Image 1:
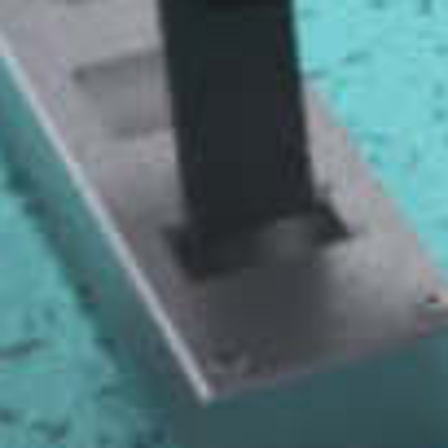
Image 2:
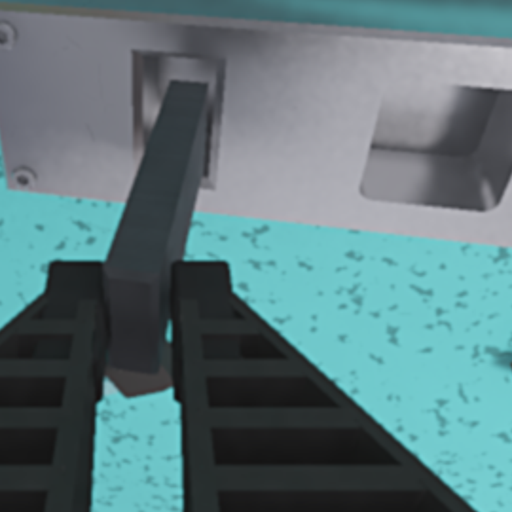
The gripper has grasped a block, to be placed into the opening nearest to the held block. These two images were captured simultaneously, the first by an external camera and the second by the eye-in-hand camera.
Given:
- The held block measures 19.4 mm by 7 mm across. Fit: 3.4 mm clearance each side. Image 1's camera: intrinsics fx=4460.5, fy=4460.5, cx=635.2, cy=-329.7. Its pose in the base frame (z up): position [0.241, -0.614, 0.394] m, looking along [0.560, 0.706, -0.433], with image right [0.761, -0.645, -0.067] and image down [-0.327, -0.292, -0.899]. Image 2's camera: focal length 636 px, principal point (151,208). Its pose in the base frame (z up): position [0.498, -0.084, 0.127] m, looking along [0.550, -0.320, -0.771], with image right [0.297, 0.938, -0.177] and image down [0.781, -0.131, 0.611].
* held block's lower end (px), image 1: (251,219)
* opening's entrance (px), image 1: (262,232)
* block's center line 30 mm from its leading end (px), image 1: (231,53)
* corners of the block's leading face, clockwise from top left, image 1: (192,226), (299,196), (310,213), (202,242)
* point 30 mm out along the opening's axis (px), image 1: (241,65)
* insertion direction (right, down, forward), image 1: [0.07, 0.90, 0.43]
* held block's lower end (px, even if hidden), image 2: (188,124)
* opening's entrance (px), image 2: (176,124)
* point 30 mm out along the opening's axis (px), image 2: (148,221)
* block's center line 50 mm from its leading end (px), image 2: (133,320)
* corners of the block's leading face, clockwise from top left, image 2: (176,82), (204,84), (199,164), (173,161)
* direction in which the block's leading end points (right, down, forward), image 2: [0.19, -0.61, 0.77]
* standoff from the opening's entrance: 0.12 cm
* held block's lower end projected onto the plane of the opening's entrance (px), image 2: (189,121)
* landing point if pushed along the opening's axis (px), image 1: (251,226)

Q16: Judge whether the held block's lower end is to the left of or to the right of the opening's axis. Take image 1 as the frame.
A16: left

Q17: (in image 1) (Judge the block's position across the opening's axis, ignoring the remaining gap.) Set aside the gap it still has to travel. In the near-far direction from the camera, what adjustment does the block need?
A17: Move it nearer the camera.

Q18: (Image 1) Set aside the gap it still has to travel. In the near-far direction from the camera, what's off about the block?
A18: It's too far from the camera.

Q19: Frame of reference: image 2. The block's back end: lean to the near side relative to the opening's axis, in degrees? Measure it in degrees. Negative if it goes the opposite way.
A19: 0
